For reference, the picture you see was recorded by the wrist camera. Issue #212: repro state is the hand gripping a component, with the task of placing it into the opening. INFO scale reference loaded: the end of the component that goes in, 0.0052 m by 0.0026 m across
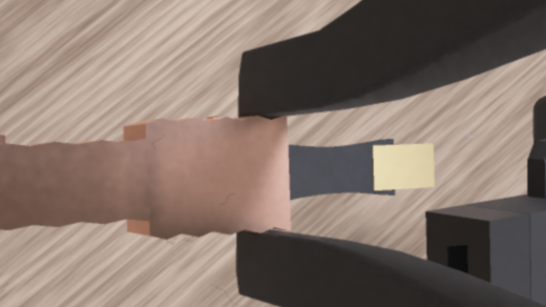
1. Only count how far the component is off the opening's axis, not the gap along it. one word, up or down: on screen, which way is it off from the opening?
up
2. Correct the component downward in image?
Yes
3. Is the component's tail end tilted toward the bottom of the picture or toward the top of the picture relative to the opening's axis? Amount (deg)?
4.7° up
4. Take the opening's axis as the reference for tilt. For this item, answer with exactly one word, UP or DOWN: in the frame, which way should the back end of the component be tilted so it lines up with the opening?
DOWN
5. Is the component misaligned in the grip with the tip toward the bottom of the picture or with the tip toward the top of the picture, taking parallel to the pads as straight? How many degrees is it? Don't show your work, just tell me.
3.1° up
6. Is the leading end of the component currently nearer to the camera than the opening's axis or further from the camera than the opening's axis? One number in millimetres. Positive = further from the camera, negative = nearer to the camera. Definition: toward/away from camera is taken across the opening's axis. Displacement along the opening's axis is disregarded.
-6.4
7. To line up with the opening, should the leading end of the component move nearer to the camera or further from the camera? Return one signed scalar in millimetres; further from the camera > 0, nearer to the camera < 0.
6.4
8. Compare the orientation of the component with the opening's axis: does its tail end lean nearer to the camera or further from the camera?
Further
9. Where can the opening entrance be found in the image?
(457, 265)
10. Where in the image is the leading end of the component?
(426, 165)
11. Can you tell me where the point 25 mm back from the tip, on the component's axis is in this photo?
(244, 174)
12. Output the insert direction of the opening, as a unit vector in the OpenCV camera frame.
[0.93, -0.12, 0.35]
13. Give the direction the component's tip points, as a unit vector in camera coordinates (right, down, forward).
[0.96, -0.05, 0.29]
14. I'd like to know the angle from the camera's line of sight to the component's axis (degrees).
49.3
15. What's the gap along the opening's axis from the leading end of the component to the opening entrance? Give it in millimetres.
7.5 mm
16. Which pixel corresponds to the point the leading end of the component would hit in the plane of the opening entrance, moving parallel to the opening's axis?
(473, 158)
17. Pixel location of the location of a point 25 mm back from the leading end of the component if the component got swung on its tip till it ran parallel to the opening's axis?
(253, 190)
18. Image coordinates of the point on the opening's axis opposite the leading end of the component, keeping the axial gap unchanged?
(412, 274)
